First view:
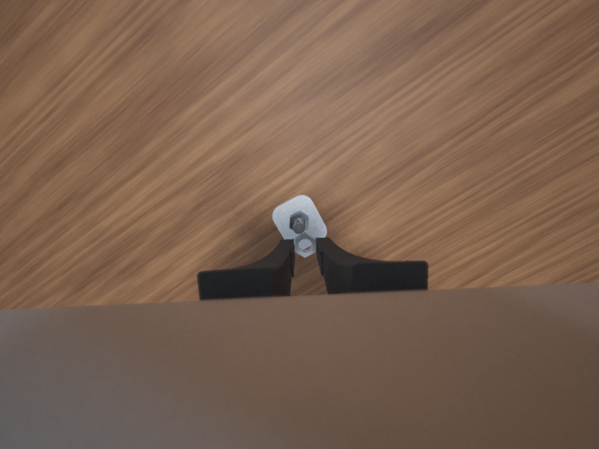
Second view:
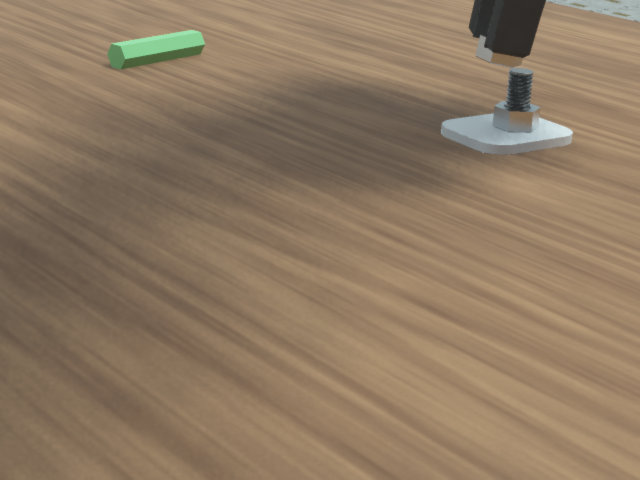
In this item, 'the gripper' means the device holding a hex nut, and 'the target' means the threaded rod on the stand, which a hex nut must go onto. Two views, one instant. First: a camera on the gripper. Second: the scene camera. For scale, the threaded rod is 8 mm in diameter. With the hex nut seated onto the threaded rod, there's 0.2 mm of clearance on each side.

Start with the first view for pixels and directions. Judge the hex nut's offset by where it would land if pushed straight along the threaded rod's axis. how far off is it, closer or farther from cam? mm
farther, 9 mm

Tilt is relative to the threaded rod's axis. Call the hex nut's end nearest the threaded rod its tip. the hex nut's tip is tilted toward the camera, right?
no

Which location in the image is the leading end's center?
(305, 243)

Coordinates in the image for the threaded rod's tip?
(298, 228)

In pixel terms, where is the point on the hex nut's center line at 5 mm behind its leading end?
(305, 245)

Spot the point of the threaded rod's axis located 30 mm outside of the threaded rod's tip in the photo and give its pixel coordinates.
(298, 246)

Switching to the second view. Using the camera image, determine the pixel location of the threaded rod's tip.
(521, 70)

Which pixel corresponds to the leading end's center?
(498, 61)

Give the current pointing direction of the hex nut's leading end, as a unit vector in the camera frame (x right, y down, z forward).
[-0.20, 0.92, 0.34]

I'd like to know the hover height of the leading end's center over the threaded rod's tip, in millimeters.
4 mm

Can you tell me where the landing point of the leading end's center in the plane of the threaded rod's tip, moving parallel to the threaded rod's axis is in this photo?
(496, 72)

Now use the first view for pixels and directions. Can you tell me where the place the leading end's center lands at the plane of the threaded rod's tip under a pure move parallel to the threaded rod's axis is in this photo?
(304, 241)
